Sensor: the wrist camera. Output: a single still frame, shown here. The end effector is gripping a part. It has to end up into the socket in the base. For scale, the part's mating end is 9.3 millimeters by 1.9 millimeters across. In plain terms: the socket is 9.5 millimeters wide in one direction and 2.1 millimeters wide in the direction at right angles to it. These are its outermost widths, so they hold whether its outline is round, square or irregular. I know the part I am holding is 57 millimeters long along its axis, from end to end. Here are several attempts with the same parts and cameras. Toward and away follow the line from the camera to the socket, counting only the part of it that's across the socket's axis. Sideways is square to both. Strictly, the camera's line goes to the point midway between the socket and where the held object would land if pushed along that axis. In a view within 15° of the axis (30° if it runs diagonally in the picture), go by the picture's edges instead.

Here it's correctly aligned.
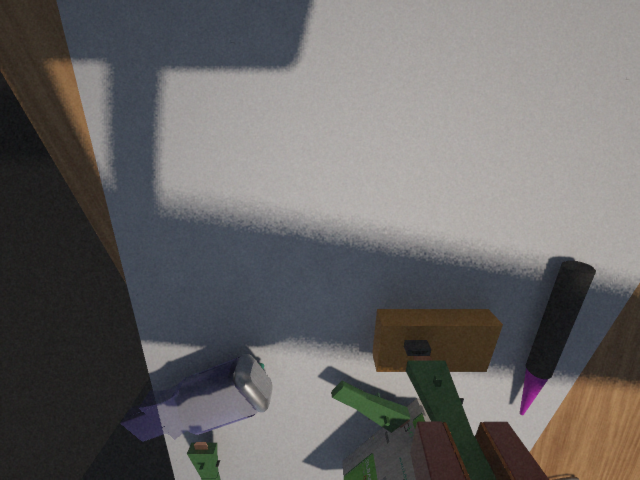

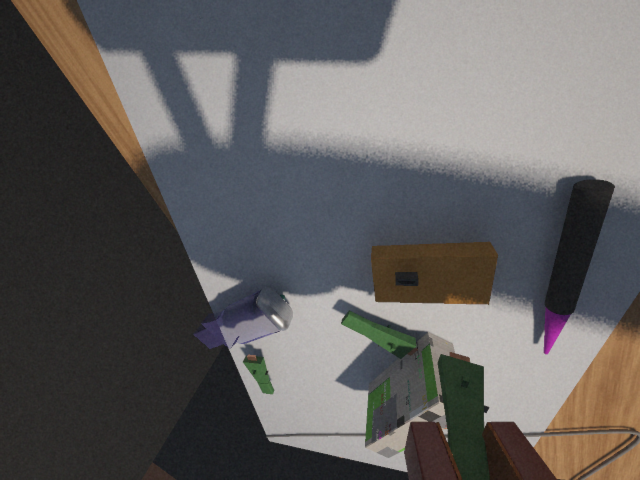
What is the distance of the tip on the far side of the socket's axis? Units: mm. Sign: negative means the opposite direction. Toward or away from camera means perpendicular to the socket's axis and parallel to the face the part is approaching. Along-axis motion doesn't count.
27.9
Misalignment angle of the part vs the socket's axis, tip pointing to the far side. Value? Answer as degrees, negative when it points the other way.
5
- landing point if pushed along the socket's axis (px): [448, 314]

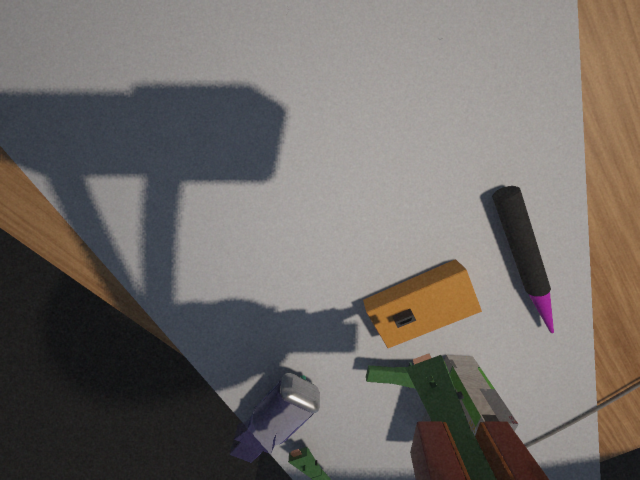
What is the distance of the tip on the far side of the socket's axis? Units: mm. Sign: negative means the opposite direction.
0.0
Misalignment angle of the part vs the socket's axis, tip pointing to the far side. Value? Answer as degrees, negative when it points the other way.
0
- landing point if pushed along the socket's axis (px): [405, 321]

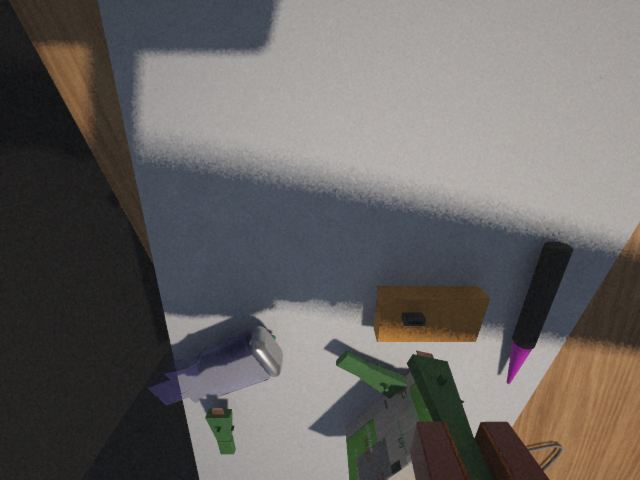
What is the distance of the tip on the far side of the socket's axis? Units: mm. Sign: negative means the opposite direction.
-2.4
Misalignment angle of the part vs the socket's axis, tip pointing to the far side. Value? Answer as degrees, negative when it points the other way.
-3
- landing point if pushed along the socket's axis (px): [409, 321]

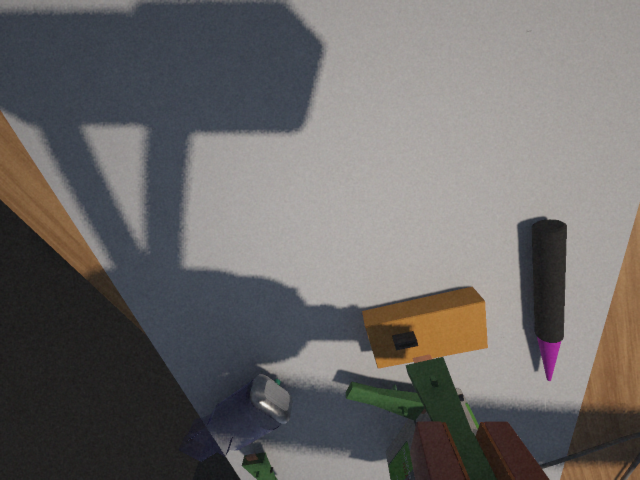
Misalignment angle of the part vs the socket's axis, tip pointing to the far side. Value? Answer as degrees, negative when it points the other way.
1
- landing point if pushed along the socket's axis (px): [416, 344]

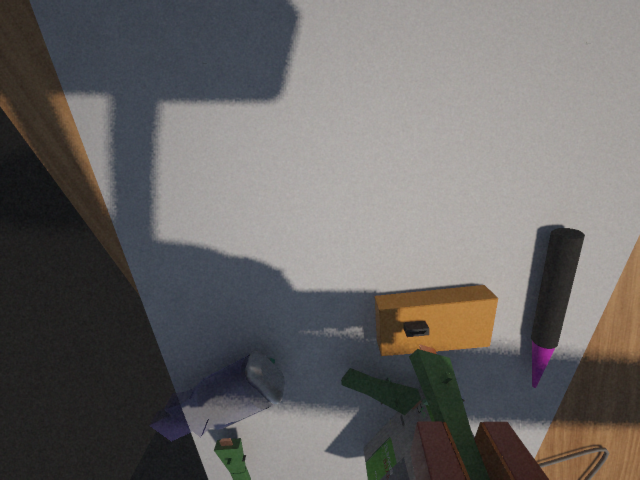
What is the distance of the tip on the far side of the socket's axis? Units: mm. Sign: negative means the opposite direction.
-1.5
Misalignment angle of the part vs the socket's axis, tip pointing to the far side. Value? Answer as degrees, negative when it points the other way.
-10
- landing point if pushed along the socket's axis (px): [417, 330]

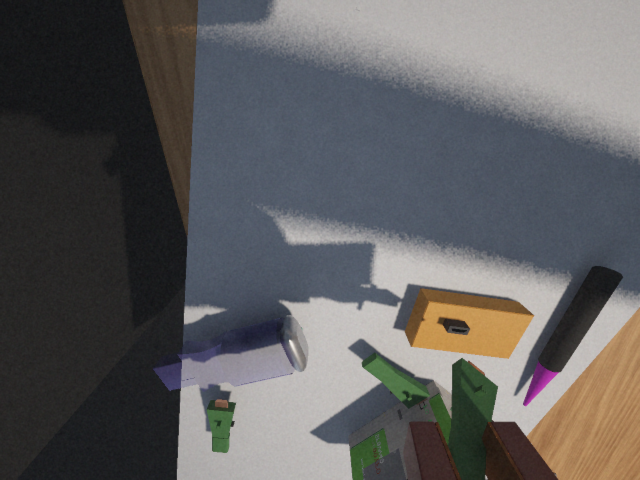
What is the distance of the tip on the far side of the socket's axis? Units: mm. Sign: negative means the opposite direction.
0.9
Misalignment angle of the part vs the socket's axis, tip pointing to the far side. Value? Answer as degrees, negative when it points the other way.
21
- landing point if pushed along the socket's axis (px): [453, 334]

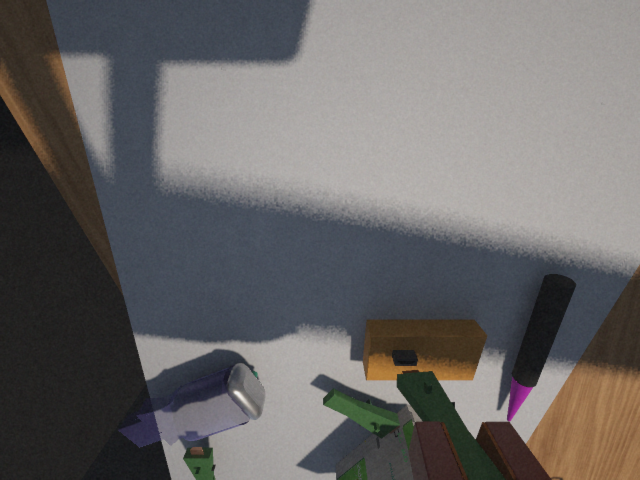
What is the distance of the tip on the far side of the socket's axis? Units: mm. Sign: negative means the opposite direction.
0.0
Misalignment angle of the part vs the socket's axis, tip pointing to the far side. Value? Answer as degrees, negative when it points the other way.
10
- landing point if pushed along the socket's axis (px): [406, 362]
